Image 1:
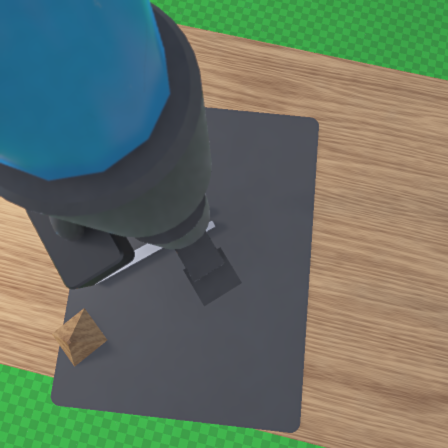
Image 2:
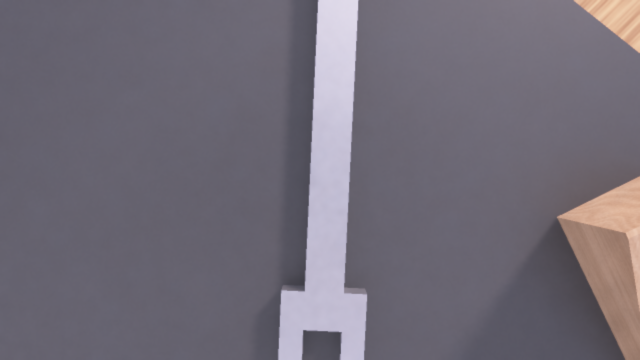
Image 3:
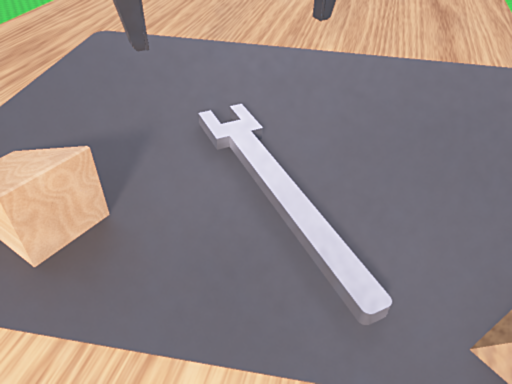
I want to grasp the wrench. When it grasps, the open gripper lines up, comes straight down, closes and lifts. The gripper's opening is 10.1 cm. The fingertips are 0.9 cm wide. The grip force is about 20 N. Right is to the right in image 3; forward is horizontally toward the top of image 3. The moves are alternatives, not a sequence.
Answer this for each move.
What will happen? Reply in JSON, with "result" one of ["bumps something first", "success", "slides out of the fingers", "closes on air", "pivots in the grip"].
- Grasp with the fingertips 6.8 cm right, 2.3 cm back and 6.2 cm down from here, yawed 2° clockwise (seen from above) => {"result": "bumps something first"}
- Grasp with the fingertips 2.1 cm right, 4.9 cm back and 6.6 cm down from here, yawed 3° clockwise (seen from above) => {"result": "success"}
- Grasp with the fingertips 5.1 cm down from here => {"result": "closes on air"}
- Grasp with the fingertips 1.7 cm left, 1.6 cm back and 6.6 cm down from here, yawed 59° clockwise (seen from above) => {"result": "bumps something first"}
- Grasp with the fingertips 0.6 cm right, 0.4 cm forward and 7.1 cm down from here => {"result": "bumps something first"}
